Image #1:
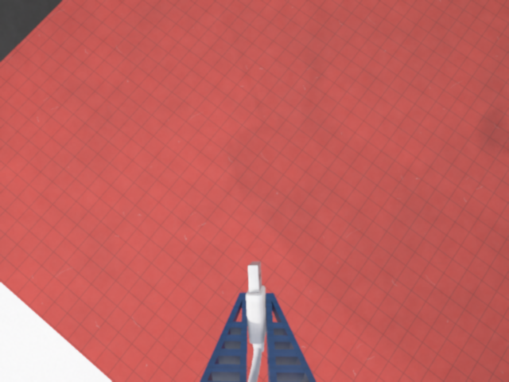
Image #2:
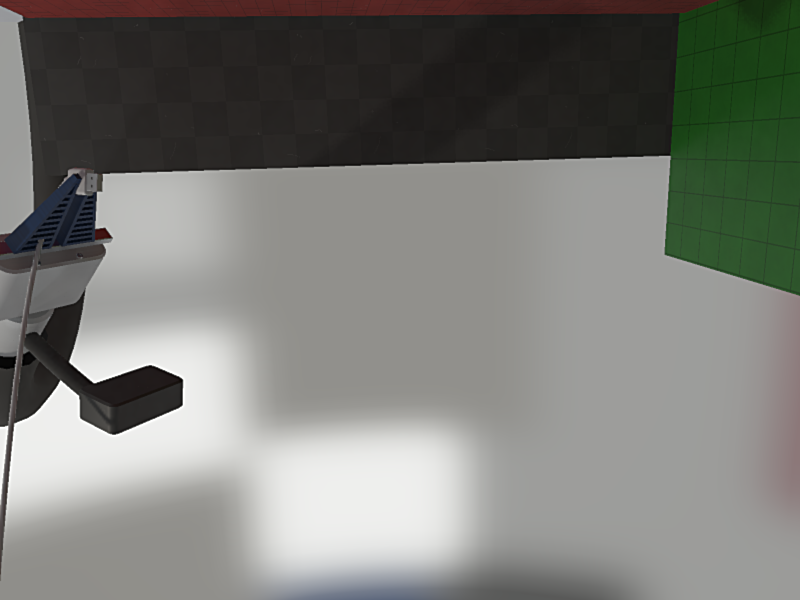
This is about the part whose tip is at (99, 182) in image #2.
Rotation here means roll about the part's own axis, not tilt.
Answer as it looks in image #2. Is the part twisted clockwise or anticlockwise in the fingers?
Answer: clockwise

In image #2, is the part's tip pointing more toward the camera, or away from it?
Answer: toward
